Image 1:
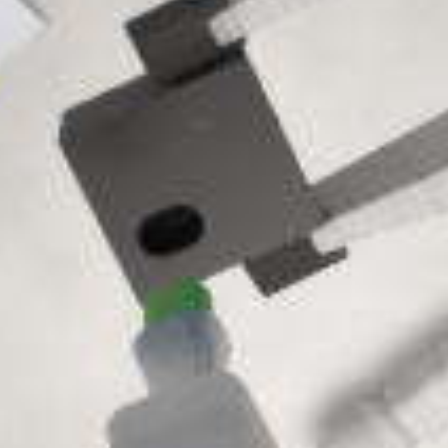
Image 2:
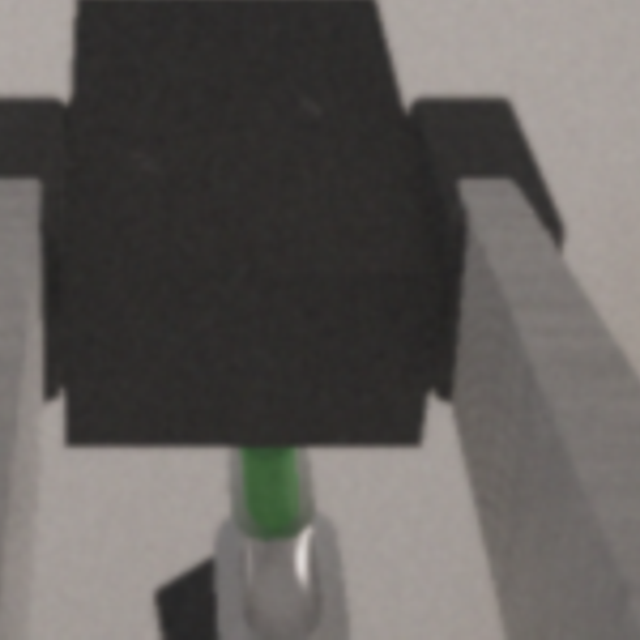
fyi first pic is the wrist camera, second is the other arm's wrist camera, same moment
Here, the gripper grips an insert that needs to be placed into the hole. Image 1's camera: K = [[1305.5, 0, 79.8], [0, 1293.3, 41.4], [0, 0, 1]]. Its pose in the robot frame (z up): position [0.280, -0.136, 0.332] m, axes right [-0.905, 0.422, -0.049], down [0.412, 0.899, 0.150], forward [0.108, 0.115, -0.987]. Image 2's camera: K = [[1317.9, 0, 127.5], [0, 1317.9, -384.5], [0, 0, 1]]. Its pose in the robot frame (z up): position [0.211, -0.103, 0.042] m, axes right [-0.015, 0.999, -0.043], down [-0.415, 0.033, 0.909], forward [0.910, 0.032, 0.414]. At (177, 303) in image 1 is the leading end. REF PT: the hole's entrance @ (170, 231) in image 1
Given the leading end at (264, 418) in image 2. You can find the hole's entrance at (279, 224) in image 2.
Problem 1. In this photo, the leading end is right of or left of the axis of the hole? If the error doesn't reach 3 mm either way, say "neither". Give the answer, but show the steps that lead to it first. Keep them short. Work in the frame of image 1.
Leading end at (177, 303), hole at (170, 231)
Gap along the axis ≈ 28.1 mm
Pushed straight in, it lands at (168, 230)
Its miss has a component of 1.8 px left
Scale that way ≈ 6.78 px/mm
Offset = 1.8 / 6.78 = 0.3 mm
So: neither
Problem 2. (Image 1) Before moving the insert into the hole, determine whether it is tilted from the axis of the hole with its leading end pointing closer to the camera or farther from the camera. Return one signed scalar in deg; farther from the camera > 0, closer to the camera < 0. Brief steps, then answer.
Leading end at (177, 303)
30 mm back along its center line: (192, 442)
If it were straight, that would be at (189, 413)
The difference has a component of 29.3 px farther from the camera
At about 8.82 px/mm, that's 29.3 / 8.82 = 3.3 mm
Its rear end leans asin(3.3 / 30) = 6° that way, so its leading end points closer to the camera
So: -6
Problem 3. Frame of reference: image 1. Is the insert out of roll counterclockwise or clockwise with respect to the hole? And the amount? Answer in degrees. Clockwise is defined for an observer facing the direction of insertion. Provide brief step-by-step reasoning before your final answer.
Across its leading end, its midline runs from (146, 316) to (207, 290)
Matched to the hole, that would run from (146, 316) to (207, 290)
So it's rolled about 0°
So: 0 degrees
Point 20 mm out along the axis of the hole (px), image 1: (176, 280)
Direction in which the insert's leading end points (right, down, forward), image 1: [0.02, -0.29, 0.96]
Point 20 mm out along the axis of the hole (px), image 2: (270, 367)
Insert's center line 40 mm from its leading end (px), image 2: (284, 630)
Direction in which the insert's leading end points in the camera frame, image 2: [-0.10, -0.89, -0.44]
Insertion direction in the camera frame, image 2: [0.00, -0.91, -0.41]
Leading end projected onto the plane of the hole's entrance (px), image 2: (277, 222)
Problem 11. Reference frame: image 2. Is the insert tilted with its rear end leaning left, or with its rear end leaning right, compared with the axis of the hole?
Right
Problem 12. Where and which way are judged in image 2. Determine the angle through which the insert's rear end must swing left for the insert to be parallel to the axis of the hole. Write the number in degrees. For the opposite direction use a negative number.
6
